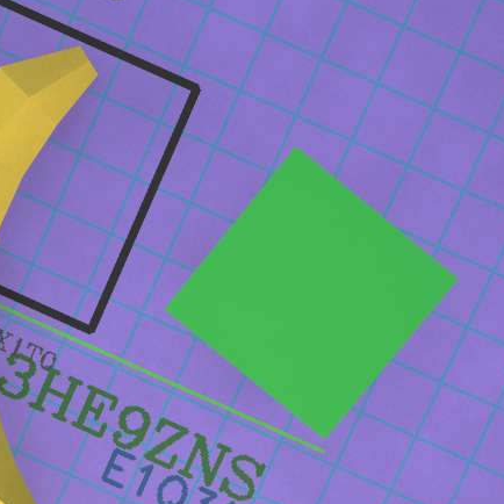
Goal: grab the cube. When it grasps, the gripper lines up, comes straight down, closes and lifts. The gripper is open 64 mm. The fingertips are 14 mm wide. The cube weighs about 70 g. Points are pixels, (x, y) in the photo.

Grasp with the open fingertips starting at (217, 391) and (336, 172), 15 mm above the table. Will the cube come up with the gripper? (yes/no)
yes
